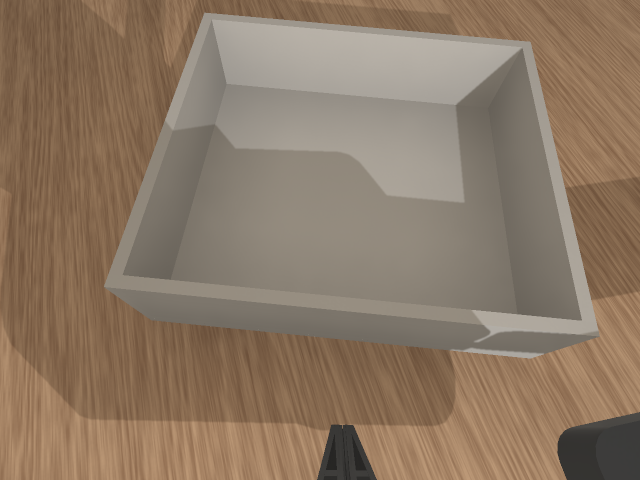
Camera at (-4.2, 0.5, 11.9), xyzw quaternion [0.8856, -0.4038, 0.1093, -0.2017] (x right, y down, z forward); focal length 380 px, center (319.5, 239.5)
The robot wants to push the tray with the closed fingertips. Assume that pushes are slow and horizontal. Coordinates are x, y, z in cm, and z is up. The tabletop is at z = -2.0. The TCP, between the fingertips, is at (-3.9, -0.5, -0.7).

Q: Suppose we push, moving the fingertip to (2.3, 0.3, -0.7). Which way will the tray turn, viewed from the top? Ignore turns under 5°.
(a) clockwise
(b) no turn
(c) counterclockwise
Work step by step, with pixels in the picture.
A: The push goes from (340, 446) to (432, 278).
In the picture, it goes mostly up.
The center of mass is at (352, 180).
The push's line passes right of the center of mass.
Pushing up, right of the center of mass, turns it counterclockwise.
Answer: c

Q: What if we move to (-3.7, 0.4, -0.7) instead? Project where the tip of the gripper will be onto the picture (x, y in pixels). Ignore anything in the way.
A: (320, 420)

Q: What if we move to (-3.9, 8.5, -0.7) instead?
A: (145, 260)

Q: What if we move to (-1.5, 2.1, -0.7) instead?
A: (323, 326)
